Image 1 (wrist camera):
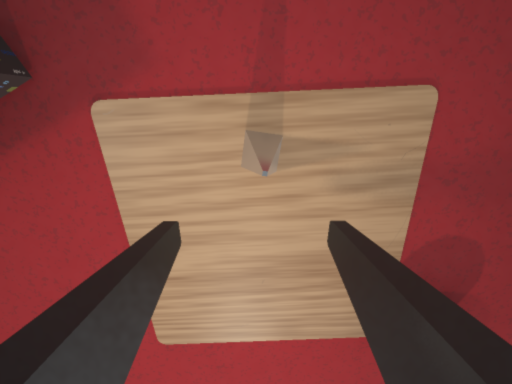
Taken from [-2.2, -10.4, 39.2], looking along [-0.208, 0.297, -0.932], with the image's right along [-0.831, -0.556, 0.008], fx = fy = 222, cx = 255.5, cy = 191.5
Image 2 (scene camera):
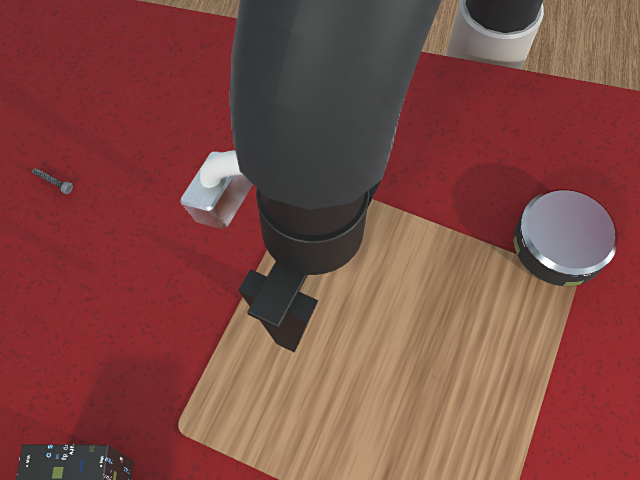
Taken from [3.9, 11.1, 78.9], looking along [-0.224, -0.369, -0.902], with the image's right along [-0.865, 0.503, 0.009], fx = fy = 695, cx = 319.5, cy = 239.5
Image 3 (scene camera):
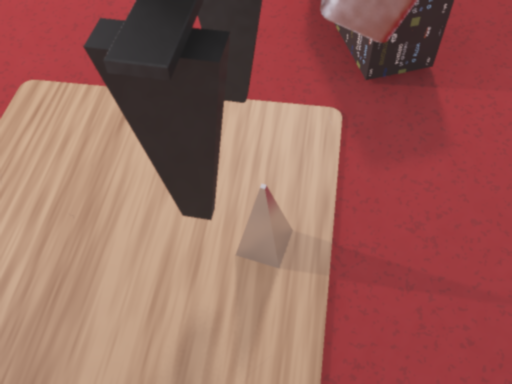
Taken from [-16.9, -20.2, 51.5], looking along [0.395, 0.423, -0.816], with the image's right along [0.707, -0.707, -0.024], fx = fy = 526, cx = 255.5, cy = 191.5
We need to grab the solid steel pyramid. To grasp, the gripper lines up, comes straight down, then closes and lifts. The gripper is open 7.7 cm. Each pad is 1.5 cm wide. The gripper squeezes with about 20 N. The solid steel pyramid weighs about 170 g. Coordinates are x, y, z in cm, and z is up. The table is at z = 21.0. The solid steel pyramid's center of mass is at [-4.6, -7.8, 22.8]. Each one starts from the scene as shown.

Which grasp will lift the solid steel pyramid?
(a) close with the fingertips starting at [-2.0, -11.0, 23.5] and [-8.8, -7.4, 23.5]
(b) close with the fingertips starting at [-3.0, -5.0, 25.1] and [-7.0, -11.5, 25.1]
(b)

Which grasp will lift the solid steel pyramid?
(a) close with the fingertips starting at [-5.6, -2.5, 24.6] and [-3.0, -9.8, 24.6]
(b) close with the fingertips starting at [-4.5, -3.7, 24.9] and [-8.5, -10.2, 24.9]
(a)

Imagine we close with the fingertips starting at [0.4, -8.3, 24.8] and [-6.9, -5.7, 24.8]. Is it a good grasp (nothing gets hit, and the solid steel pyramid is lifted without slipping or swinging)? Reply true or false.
false
